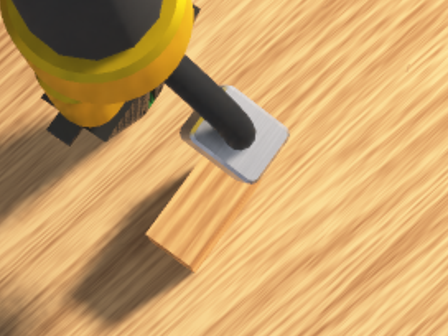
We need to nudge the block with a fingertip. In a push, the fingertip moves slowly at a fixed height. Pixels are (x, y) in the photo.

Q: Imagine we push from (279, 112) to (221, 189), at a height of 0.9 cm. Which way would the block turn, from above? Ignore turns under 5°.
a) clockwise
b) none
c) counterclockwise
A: b
